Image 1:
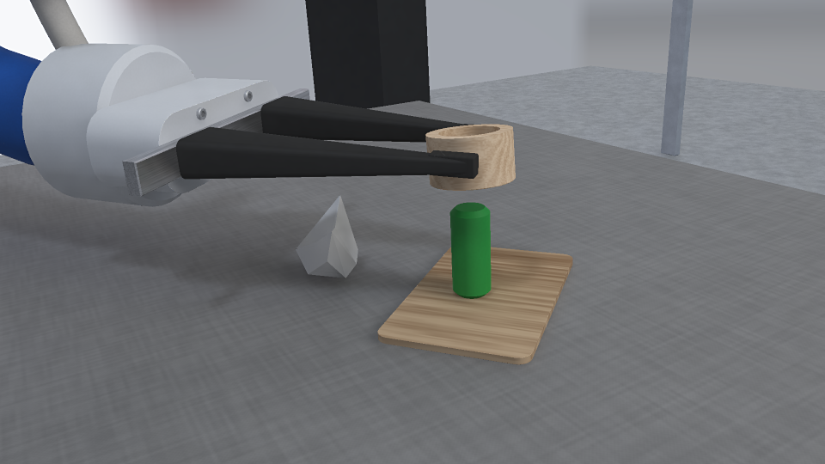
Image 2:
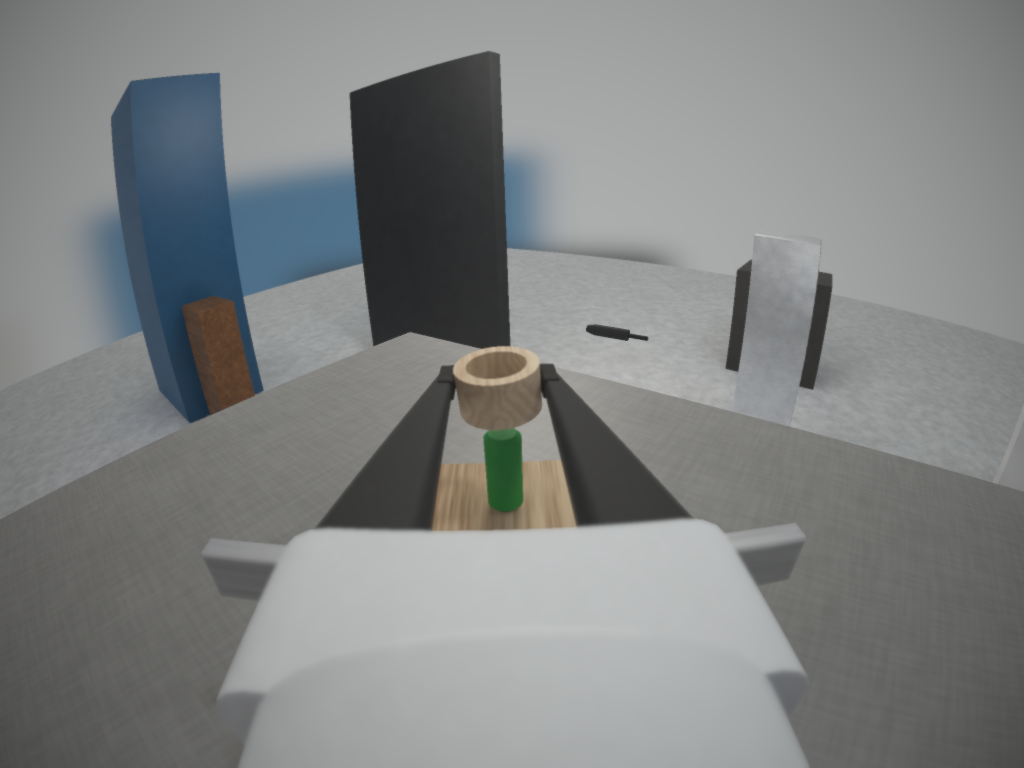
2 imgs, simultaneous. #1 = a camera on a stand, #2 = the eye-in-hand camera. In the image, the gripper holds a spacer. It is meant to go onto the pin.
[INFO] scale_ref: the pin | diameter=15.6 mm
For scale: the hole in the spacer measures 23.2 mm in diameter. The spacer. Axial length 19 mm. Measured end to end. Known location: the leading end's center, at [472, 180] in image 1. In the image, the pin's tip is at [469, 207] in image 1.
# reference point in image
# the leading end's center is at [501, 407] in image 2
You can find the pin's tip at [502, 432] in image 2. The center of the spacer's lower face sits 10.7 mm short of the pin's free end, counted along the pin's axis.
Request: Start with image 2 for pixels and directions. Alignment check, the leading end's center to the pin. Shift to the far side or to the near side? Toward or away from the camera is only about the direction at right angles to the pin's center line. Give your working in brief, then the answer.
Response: Image 2: leading end at [501, 407], pin at [502, 432]
Image 1: leading end at [472, 180], pin at [469, 207]
Let g be the gap along the axis, d the offset away from image 2's camera, and s the offset to the right in image 2
s ≈ 0.1 mm
In image 2 it looks 9.9 mm out along the axis: 0.86 g + 0.51 d = 9.9
In image 1 it looks 1.2 mm across the axis (right is positive): 0.96 d - 0.28 s = 1.2
Solving: g = 10.8 mm, d = 1.3 mm
=> Near side
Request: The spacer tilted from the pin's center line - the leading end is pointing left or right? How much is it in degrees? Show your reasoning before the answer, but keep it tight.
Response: Leading end at [501, 407]
10 mm back along its center line: [498, 385]
If it were straight, that would be at [500, 384]
The difference has a component of 1.5 px left
At about 2.6 px/mm, that's 1.5 / 2.6 = 0.6 mm
Its rear end leans asin(0.6 / 10) = 3° that way, so its leading end points right
=> Right, 3°
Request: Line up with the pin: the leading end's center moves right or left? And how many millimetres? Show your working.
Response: Leading end at [501, 407], pin at [502, 432]
Gap along the axis ≈ 10.7 mm
Pushed straight on, it lands at [502, 430]
Its miss has a component of 0.2 px right
Scale that way ≈ 2.48 px/mm
Offset = 0.2 / 2.48 = 0.1 mm
=> Left, 0.1 mm
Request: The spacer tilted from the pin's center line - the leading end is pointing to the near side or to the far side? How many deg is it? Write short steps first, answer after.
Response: If it were straight, the spacer would be seen about 63° from end-on
It's seen about 59° from end-on
Its rear end leans 63 - 59 = 4° to the near side, so its leading end points to the far side
=> Far side, 4°
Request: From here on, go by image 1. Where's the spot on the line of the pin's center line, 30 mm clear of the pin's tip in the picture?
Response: [468, 130]
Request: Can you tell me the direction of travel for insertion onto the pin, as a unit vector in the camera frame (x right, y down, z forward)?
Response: [0.06, 0.93, 0.35]
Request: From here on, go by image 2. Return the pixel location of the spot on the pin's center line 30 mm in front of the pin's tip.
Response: [498, 363]
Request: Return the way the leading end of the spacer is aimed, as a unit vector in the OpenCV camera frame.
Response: [0.09, 0.87, 0.48]
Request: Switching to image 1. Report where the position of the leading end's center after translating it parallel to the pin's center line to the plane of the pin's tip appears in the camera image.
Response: [473, 207]
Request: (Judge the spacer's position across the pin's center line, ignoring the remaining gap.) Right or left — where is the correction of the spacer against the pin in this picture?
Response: Left
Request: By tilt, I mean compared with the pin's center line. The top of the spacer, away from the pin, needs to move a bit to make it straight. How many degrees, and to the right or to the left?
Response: 3° to the right
